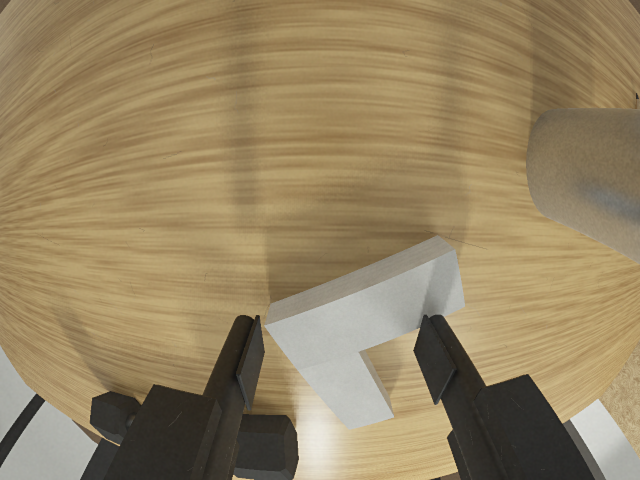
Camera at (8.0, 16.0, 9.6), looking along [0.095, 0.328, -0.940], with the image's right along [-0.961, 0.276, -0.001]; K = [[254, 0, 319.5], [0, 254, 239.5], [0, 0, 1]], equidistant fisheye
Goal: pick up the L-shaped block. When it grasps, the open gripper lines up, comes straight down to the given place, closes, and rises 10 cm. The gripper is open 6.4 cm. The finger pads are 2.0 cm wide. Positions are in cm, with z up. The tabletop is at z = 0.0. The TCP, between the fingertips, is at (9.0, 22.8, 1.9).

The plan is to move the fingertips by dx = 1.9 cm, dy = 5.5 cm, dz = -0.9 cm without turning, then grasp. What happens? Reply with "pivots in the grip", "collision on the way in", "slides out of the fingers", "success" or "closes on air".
collision on the way in
